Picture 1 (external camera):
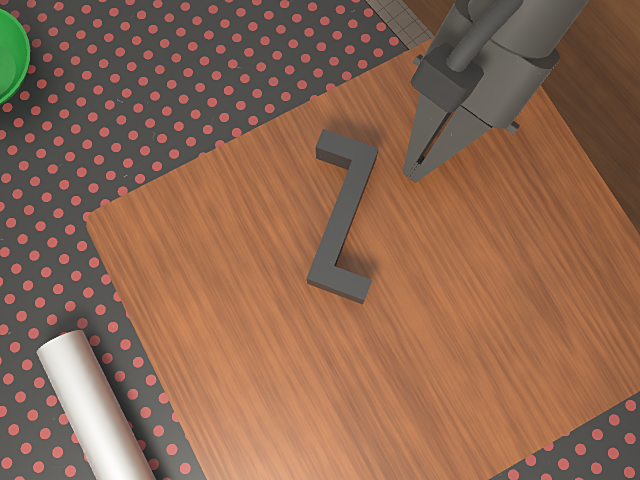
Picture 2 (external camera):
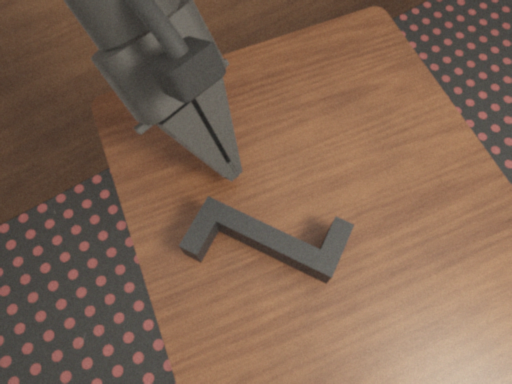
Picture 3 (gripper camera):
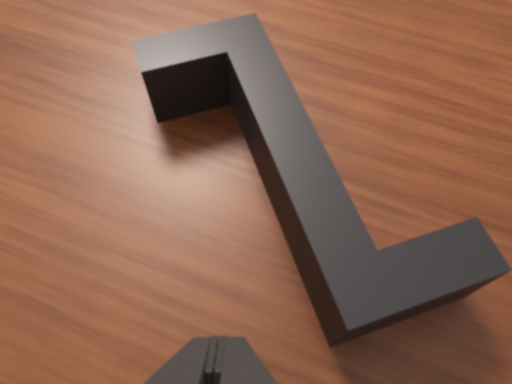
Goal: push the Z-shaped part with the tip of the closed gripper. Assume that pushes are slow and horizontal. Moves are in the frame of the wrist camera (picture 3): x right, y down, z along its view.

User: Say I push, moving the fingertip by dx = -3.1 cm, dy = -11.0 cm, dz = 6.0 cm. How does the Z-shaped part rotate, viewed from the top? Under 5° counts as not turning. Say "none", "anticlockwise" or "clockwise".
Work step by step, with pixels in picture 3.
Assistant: The push goes from [219, 357] to [161, 58].
In picture 3, it goes mostly up.
The center of mass is at [288, 161].
The push's line passes left of the center of mass.
Pushing up, left of the center of mass, turns it clockwise.
Answer: clockwise

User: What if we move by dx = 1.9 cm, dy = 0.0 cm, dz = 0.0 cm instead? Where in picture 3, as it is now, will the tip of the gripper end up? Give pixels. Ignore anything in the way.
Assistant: [283, 357]

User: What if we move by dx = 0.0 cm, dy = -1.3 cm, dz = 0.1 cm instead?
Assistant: [219, 313]
